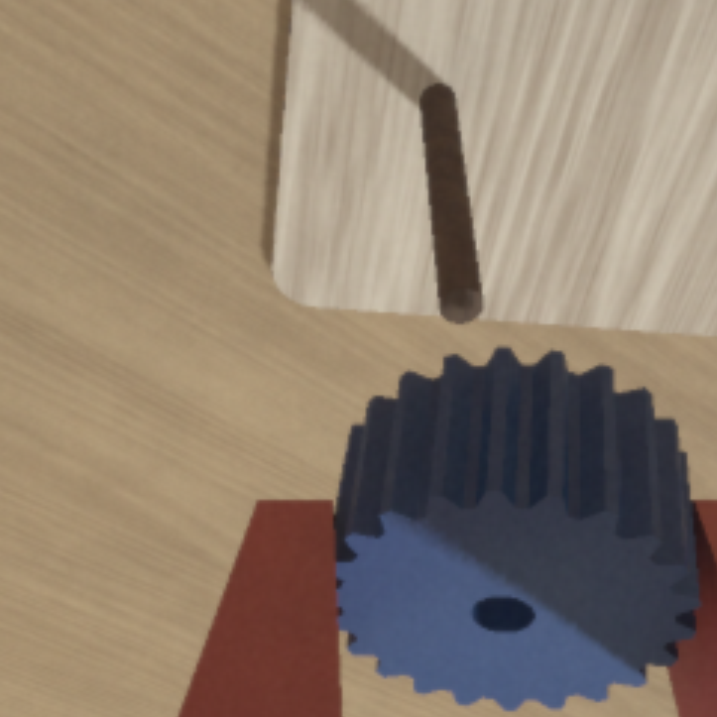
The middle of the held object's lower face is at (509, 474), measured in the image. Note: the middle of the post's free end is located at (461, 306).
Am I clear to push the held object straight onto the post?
Not yet. Tilt the held object's back end 8° right, pivoting on its leading end. Move the held object 3.0 mm left. Then push it straight on.
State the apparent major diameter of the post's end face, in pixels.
45 px
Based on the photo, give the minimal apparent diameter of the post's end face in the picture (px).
34 px
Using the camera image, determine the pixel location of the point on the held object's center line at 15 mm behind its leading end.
(504, 585)
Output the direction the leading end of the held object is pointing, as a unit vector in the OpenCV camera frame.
[0.17, -0.77, 0.62]
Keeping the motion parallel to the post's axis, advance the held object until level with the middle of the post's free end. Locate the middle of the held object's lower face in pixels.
(486, 304)
